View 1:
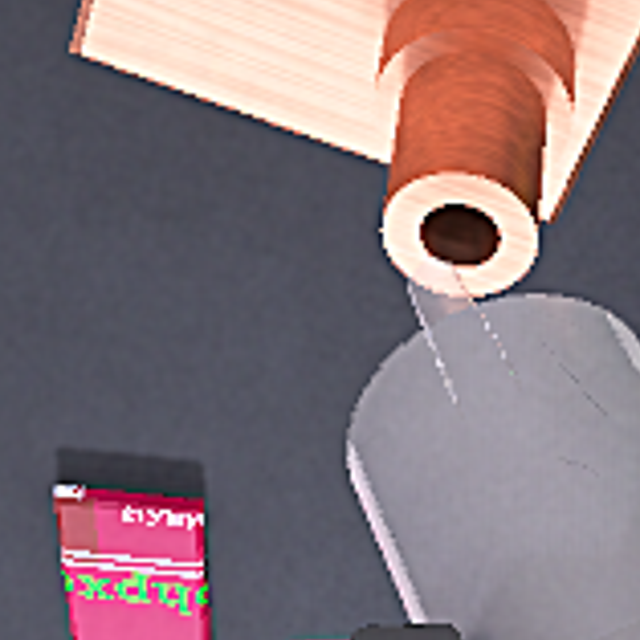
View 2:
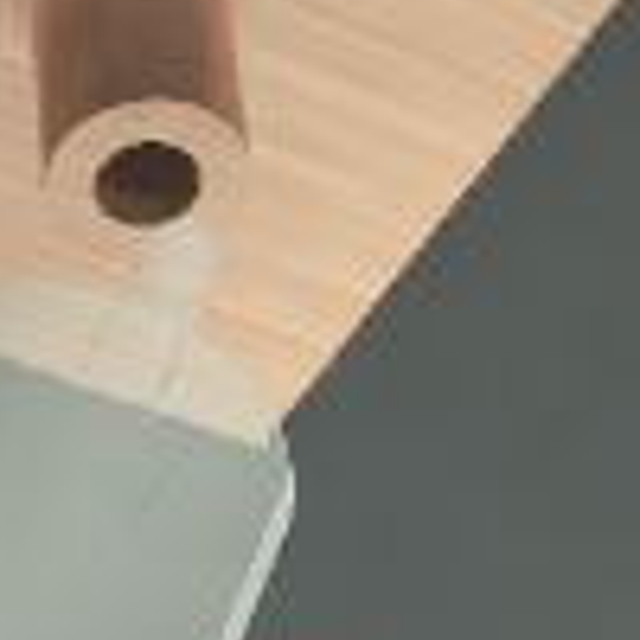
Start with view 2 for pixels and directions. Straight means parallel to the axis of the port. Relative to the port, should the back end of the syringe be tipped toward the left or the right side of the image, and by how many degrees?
Toward the right side, 22 degrees
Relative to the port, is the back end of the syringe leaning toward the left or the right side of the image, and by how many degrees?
Toward the left side, 22 degrees
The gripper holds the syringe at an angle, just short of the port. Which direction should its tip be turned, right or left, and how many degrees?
Left, 22 degrees
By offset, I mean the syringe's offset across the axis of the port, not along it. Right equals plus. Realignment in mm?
-2 mm
